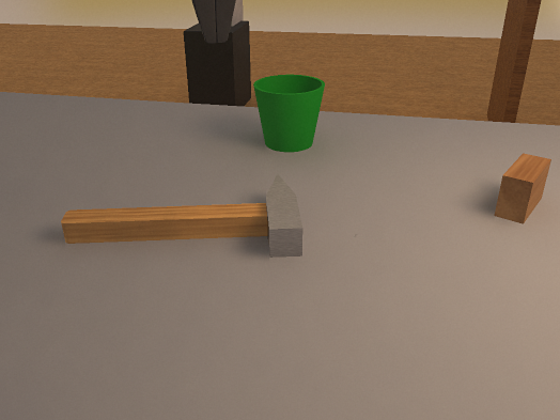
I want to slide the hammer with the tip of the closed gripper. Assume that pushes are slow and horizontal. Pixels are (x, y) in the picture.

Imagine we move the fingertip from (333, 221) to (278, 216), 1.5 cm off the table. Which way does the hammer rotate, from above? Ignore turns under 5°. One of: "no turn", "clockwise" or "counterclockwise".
no turn
